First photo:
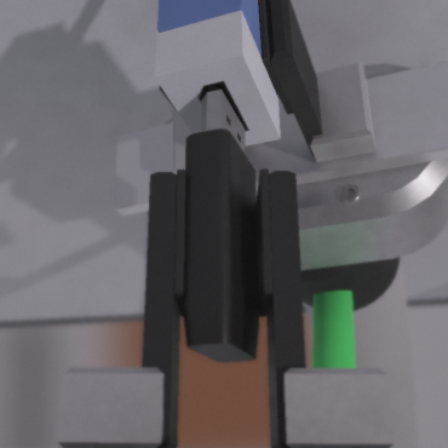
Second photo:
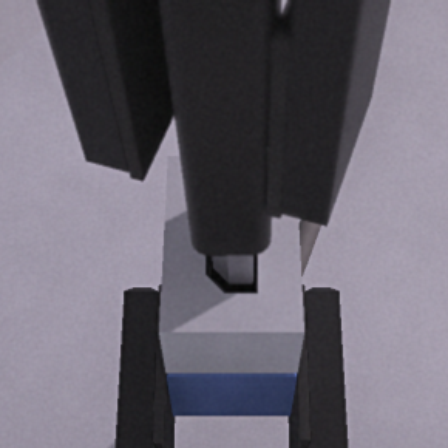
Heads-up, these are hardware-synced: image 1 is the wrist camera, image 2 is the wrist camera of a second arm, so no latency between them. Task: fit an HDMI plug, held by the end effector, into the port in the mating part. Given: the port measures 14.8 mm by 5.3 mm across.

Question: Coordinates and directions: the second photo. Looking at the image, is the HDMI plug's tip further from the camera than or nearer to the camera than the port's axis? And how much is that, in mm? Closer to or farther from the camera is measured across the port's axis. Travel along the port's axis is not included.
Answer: 0 mm
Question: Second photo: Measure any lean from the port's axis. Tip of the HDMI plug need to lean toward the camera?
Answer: Yes
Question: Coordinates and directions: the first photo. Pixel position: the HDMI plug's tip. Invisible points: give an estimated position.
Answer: [222, 111]
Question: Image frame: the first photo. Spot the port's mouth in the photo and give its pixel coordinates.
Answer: [222, 110]
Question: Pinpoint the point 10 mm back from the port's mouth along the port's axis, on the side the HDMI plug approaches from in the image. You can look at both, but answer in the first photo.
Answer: [222, 155]
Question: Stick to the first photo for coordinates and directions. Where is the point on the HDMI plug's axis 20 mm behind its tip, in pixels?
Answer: [222, 209]
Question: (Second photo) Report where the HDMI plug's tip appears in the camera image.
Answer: [233, 232]
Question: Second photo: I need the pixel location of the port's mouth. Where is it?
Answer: [231, 238]
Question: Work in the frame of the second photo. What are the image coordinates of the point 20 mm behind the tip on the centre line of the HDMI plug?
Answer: [228, 112]
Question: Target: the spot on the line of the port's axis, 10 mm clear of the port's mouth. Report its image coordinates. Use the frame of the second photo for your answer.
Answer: [231, 180]
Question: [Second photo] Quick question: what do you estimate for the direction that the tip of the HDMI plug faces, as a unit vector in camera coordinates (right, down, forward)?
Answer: [0.02, 0.40, 0.92]
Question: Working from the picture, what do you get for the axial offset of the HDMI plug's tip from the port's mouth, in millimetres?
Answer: 1
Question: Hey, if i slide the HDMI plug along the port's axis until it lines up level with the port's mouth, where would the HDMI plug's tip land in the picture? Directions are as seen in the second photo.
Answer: [233, 235]
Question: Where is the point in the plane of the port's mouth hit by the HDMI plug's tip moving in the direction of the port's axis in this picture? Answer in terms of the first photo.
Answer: [222, 109]
